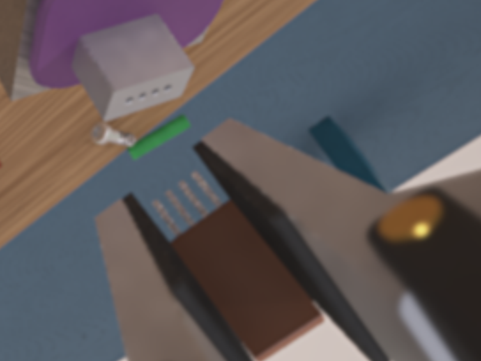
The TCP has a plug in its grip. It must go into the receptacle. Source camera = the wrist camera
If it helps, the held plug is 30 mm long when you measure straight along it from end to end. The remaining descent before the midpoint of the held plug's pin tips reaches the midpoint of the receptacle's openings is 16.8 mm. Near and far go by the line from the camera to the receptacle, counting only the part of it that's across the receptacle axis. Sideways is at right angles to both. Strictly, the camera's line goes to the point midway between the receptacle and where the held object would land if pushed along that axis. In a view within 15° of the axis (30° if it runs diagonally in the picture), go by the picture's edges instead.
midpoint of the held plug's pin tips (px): (174, 187)
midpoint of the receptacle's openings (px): (148, 94)
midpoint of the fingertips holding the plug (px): (203, 225)
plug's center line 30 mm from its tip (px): (290, 340)
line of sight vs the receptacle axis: 64°
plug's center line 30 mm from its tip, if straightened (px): (277, 352)
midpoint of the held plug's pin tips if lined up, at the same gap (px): (199, 173)
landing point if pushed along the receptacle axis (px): (125, 108)

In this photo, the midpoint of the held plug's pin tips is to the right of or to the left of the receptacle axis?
left

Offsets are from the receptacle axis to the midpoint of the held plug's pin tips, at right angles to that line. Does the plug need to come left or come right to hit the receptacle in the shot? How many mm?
Right, 4.5 mm

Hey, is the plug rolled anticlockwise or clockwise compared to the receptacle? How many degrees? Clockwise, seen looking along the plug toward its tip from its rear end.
anticlockwise, 32°

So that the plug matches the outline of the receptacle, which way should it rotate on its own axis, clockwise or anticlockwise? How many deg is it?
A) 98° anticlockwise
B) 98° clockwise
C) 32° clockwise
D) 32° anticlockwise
C

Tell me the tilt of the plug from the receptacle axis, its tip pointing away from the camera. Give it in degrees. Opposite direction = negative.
6

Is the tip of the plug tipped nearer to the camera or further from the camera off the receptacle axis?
further

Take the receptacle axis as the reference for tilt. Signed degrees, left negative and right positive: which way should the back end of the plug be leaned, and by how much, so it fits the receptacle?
-5°

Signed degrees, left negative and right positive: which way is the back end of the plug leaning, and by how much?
+5°
